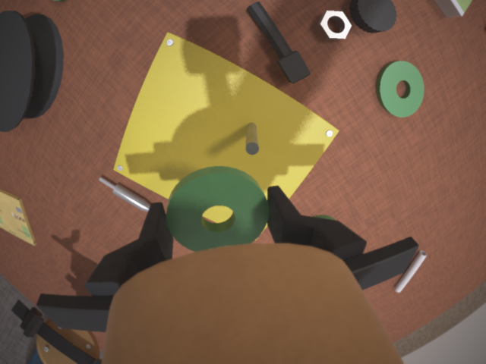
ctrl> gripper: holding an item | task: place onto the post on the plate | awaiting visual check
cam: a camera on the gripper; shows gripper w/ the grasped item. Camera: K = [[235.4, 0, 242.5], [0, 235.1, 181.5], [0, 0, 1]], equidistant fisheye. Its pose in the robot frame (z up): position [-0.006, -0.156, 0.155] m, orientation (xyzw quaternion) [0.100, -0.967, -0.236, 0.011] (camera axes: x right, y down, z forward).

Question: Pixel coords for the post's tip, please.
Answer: (252, 148)

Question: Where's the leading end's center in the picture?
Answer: (217, 210)

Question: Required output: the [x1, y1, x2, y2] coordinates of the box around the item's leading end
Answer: [167, 165, 265, 245]

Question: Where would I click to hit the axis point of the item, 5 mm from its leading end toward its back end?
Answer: (218, 217)

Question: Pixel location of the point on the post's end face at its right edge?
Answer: (258, 149)

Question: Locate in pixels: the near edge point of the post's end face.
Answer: (253, 142)

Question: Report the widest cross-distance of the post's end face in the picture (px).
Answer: 14 px

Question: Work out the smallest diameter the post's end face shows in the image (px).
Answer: 13 px

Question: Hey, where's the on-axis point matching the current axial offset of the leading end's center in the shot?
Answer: (252, 164)

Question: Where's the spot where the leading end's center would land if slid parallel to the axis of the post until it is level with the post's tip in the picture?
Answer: (221, 189)

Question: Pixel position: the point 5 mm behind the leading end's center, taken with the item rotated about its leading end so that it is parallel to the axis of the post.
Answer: (215, 216)

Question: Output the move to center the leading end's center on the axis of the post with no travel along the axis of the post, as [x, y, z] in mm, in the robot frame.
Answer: [-10.7, -25.3, 0.0]

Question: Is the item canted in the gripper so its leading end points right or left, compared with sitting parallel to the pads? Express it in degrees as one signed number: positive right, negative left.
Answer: 0.0

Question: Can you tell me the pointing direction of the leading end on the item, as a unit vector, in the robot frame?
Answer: [0.21, -0.01, -0.98]

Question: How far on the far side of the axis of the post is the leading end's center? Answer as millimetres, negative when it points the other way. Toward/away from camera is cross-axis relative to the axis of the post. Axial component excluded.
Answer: 24

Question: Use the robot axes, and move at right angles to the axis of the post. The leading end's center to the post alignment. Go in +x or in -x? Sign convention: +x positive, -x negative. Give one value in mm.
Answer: -11

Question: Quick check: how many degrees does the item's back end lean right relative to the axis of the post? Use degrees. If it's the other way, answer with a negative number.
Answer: 12.0

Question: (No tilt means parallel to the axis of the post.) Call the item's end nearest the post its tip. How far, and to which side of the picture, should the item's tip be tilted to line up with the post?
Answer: 12.0° to the right

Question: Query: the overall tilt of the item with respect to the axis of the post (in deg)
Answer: 12.0 degrees
